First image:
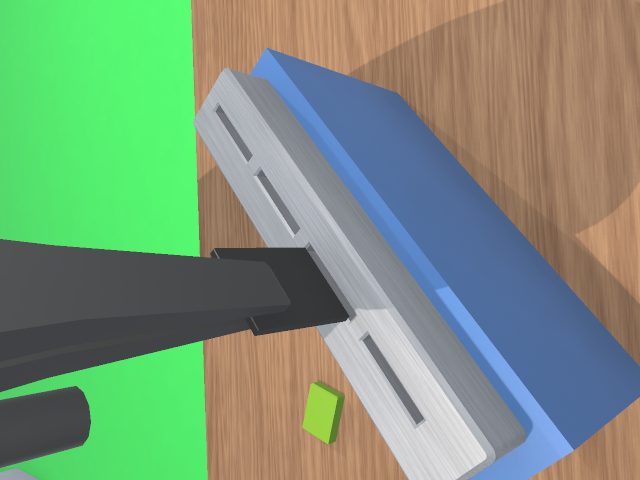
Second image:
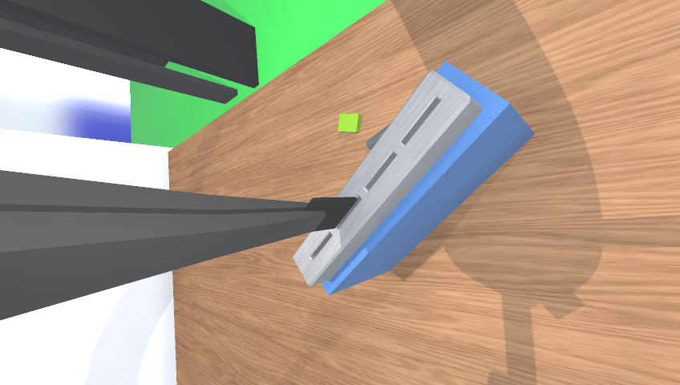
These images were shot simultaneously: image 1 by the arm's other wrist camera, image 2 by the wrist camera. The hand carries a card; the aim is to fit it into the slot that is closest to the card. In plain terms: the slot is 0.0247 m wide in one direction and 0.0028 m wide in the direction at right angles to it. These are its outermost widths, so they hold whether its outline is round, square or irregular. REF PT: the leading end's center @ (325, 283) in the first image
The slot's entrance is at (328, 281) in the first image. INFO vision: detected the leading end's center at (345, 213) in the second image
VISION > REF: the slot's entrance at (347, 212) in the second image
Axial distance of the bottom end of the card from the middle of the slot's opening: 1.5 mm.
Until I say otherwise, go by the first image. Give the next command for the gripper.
It's lined up and straight, so push it straight in.
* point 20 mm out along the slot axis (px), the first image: (275, 286)
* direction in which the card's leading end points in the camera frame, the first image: [0.67, 0.00, 0.75]
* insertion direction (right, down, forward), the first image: [0.67, 0.00, 0.75]
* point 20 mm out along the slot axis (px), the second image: (321, 214)
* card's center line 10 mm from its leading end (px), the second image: (332, 214)
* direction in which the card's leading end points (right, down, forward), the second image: [0.67, 0.00, 0.75]
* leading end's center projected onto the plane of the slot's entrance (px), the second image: (346, 213)
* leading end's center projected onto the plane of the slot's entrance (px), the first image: (328, 282)
